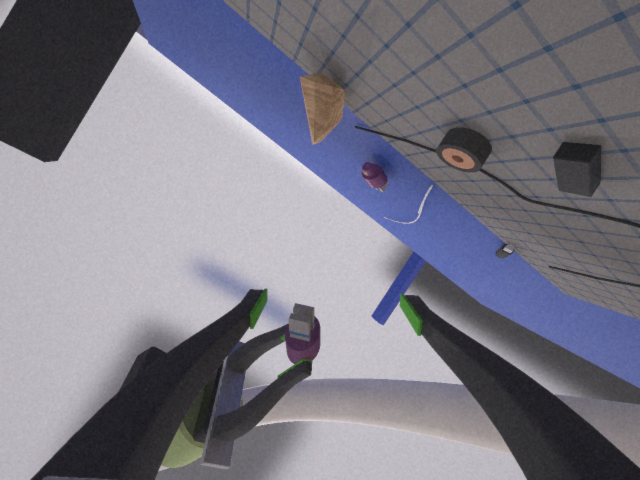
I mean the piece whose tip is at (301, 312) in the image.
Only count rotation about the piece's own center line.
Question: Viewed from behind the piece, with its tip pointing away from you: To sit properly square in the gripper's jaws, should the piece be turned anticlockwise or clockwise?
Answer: Clockwise
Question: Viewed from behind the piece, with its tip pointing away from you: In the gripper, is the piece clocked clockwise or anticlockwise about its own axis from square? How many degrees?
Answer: 17.6 deg anticlockwise
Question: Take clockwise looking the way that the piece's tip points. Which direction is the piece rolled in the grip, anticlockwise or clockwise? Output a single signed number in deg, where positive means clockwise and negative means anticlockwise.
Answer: -17.6
